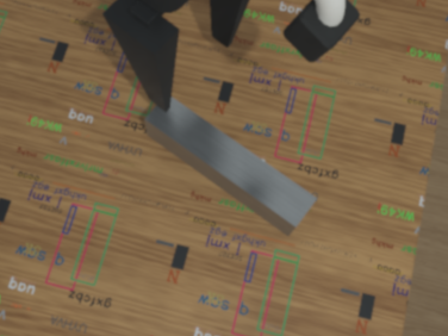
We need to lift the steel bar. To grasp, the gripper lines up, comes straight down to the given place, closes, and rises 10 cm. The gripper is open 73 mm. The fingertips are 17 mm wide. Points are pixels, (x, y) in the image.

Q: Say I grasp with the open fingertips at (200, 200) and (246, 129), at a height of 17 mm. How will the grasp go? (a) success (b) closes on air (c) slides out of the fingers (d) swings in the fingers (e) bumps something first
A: a
